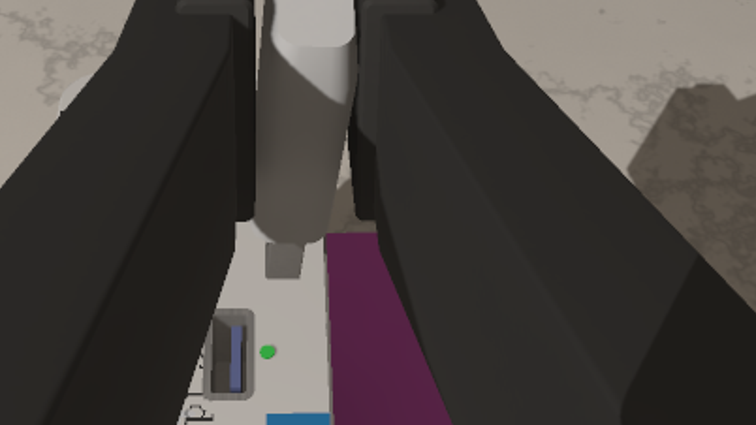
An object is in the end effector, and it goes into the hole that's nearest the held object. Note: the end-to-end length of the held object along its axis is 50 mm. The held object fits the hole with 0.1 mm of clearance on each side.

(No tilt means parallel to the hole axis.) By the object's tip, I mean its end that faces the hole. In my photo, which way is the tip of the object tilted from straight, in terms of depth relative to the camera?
Away from the camera

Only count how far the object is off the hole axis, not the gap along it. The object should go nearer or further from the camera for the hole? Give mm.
Nearer, 8.6 mm.

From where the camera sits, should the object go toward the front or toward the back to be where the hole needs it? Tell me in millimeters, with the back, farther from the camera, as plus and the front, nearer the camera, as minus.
-8.6 mm

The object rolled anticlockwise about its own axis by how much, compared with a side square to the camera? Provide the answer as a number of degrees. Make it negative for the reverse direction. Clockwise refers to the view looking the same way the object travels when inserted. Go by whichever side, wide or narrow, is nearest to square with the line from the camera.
7

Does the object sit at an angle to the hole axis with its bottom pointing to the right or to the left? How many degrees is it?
left, 3 deg

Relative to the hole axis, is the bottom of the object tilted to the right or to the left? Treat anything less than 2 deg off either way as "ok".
left

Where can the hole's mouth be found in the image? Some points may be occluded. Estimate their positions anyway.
[229, 353]

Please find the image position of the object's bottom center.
[282, 239]

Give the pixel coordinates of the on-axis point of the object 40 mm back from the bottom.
[307, 57]

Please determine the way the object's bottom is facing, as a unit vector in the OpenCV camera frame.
[-0.08, 0.60, 0.79]

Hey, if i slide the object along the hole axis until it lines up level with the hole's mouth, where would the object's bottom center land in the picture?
[282, 298]

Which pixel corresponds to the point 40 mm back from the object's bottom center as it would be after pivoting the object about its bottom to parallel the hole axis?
[284, 20]
